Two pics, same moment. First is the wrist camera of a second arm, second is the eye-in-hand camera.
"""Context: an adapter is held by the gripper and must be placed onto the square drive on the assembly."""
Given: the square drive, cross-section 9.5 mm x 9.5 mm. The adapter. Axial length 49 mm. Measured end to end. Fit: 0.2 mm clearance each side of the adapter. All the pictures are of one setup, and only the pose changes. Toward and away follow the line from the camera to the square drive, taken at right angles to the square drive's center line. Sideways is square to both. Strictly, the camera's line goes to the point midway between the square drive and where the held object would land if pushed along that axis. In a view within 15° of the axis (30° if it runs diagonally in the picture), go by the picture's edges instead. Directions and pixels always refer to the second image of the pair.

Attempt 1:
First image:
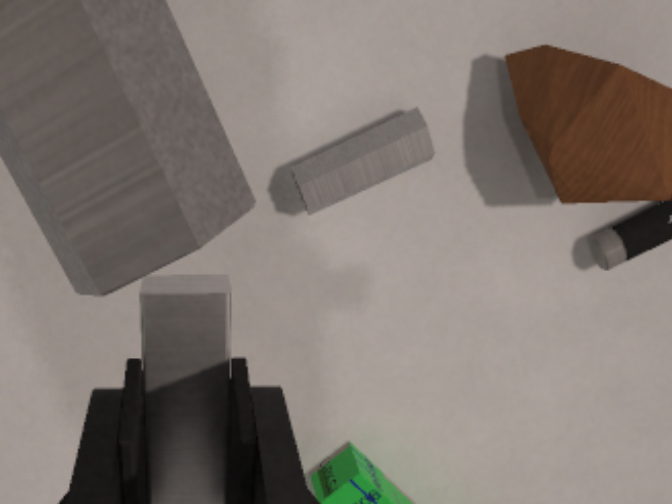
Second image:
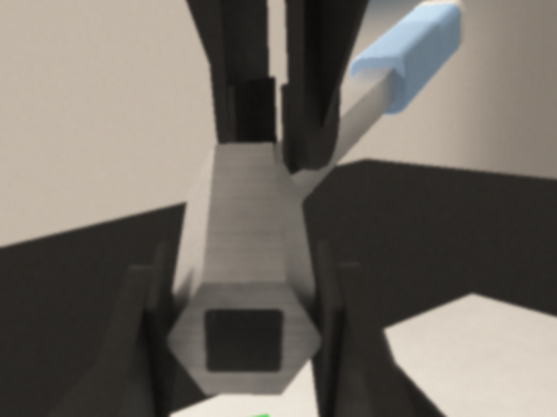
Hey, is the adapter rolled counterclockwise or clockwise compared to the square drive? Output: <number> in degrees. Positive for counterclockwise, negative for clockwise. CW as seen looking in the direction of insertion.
-8

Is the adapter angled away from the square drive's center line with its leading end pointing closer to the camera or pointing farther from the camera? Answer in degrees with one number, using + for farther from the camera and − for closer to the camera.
20

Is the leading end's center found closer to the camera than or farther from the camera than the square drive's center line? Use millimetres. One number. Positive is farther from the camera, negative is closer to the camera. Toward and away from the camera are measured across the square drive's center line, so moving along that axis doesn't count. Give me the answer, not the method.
-6

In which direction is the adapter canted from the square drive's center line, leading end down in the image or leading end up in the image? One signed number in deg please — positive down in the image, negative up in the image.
-17

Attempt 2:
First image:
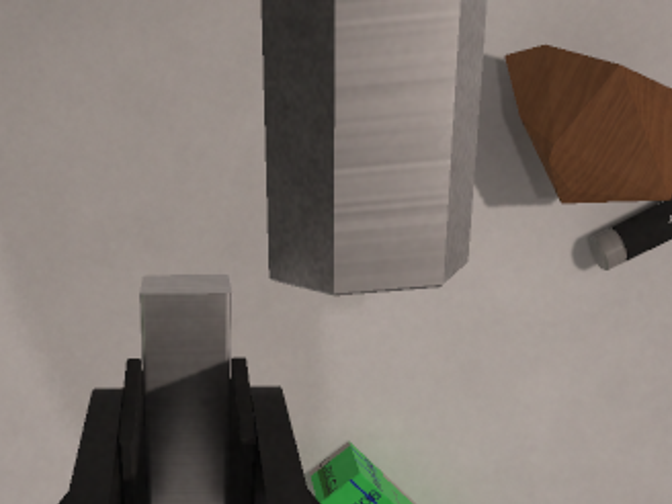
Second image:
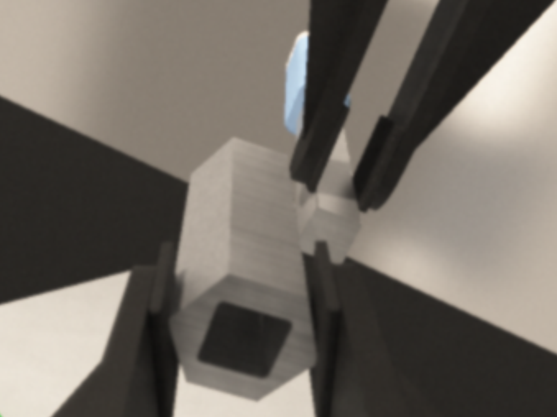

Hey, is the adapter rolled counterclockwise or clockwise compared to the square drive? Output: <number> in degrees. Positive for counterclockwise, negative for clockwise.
1

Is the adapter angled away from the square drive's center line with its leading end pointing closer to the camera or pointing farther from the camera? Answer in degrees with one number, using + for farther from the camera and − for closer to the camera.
-1

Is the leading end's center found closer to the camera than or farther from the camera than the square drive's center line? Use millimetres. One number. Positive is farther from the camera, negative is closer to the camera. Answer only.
-10

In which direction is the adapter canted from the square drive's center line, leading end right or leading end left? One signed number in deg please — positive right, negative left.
-3

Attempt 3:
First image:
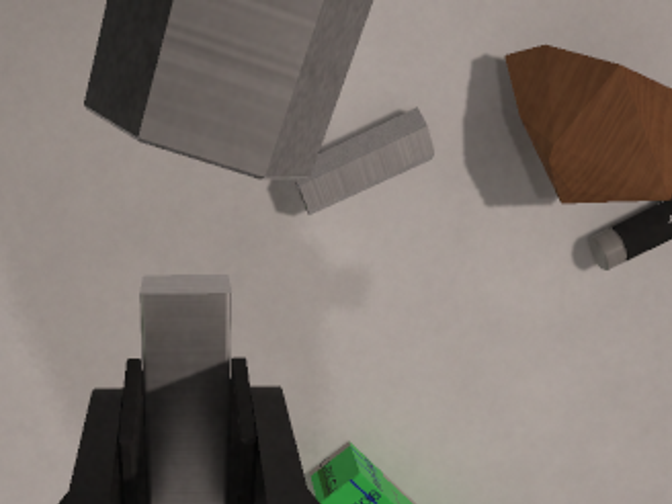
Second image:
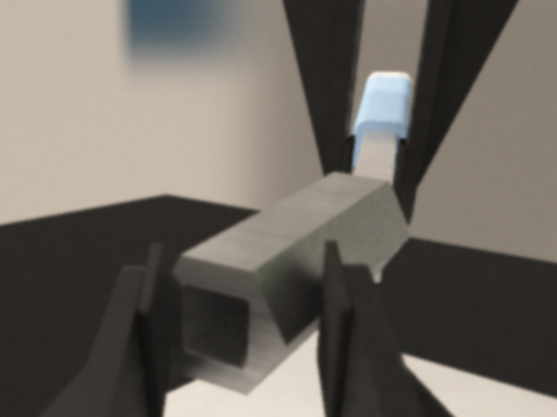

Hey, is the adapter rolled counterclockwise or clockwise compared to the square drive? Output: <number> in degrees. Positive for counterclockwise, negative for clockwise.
1

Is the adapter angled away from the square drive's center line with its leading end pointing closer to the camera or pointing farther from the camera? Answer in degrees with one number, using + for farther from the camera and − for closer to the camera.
3

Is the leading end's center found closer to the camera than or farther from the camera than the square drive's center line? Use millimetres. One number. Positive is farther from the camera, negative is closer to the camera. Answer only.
-14

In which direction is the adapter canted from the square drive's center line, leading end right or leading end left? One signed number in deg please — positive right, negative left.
18

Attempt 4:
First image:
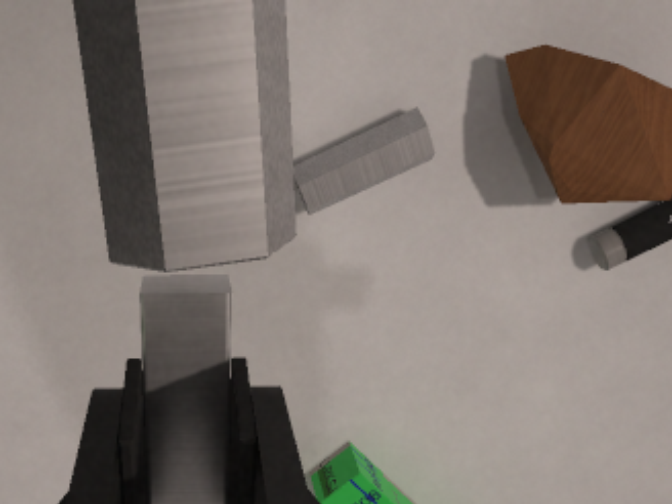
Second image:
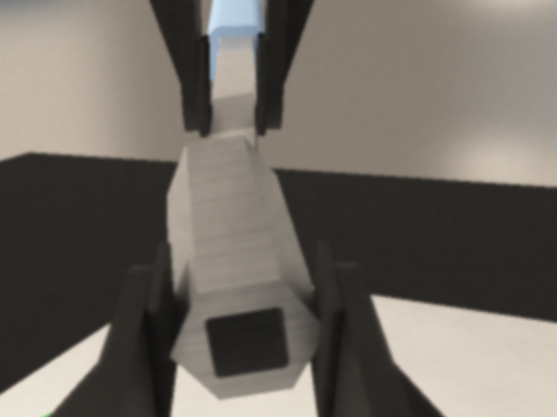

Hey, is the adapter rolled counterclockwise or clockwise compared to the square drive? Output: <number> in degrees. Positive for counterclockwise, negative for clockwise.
7

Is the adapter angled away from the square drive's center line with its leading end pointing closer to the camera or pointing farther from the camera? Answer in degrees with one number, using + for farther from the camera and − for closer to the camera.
0

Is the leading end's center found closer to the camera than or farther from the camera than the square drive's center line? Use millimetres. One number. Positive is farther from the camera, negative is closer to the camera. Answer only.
1

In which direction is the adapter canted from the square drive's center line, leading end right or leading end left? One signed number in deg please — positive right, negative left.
-5
